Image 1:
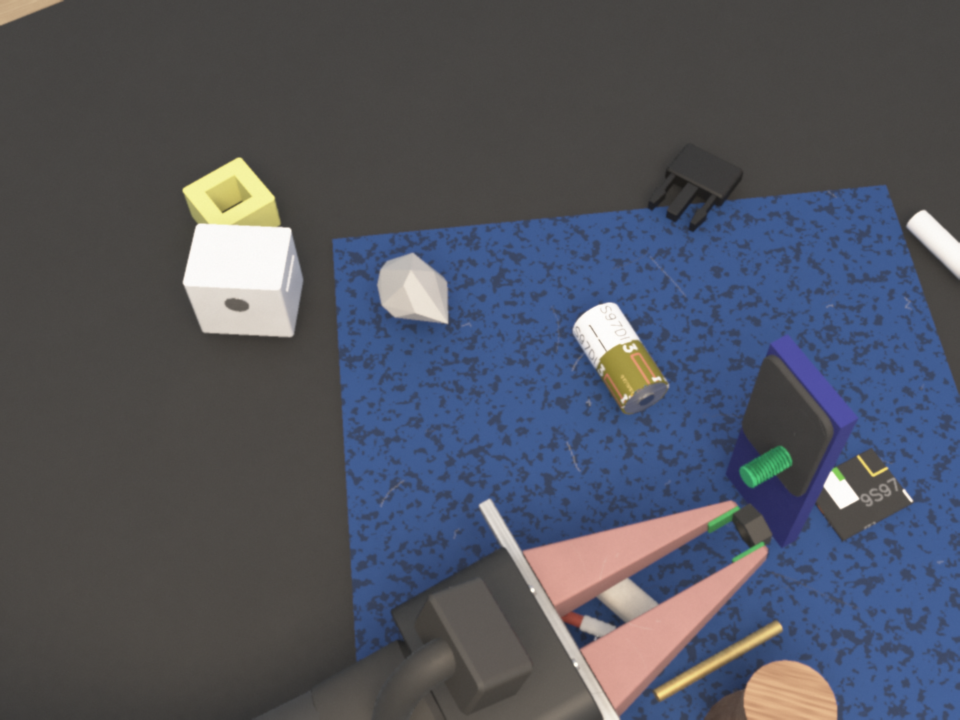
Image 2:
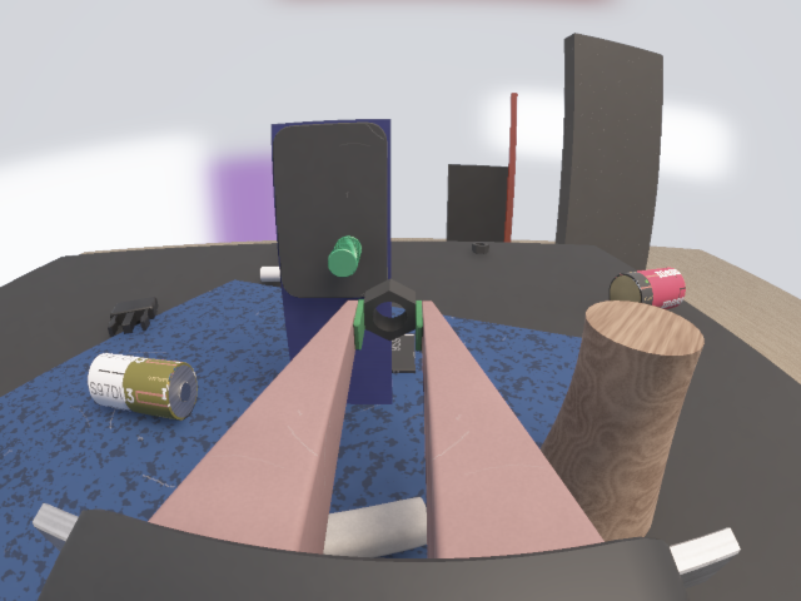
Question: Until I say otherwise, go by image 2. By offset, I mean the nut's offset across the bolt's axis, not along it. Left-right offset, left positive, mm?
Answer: -17.8 mm
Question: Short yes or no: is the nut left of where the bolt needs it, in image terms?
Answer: No
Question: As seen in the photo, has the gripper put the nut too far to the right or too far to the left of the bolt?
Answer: It has put it too far to the right.
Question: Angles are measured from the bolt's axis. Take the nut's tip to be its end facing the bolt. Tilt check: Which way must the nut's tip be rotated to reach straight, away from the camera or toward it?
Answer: The tip must be rotated 8° away from the camera.
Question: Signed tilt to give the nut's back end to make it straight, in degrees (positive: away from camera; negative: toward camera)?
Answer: -8°
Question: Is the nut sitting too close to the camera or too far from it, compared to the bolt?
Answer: Too far
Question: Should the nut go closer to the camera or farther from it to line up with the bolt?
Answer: Closer
